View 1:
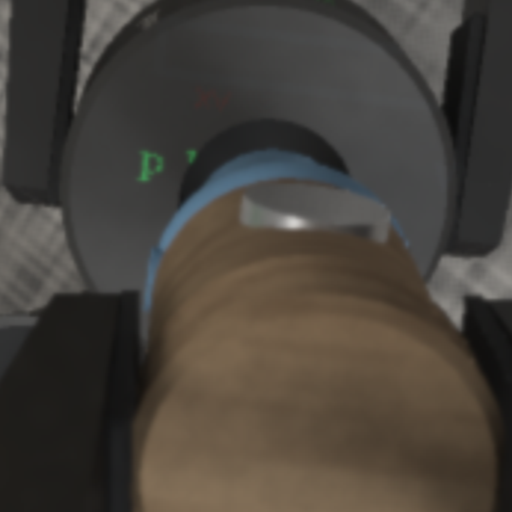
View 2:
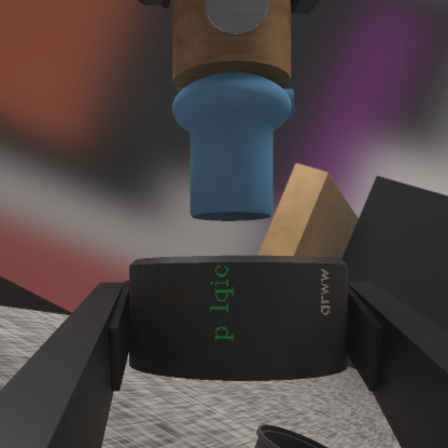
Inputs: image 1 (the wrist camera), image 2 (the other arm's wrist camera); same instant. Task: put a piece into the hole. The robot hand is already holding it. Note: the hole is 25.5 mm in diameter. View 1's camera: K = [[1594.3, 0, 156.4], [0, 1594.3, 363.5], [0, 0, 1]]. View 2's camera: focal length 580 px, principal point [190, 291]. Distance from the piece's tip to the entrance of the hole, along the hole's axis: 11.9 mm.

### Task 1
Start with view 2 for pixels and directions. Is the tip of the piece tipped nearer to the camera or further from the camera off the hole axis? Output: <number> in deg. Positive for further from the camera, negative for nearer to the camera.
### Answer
0.0
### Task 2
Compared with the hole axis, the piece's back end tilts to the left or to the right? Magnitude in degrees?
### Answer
0.0°
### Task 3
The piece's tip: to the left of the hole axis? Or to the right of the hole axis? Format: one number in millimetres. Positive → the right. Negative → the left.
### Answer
0
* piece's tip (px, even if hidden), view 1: [270, 228]
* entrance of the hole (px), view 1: [266, 206]
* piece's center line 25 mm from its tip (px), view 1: [280, 282]
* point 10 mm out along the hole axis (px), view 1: [269, 224]
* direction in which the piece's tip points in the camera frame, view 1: [0.02, -0.35, 0.94]
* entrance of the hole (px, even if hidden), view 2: [231, 260]
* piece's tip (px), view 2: [231, 216]
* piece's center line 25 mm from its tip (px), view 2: [231, 123]
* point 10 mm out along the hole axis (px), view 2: [231, 223]
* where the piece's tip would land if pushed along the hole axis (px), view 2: [231, 260]
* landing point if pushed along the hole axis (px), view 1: [266, 206]
